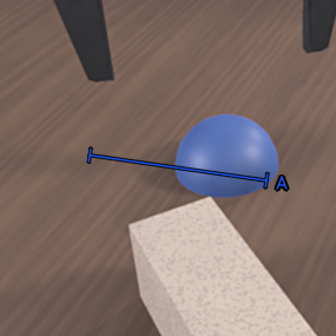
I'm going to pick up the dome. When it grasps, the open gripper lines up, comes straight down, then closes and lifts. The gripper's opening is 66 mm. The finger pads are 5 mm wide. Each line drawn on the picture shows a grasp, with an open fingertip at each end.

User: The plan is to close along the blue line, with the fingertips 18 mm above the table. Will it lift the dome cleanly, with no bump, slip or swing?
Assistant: No
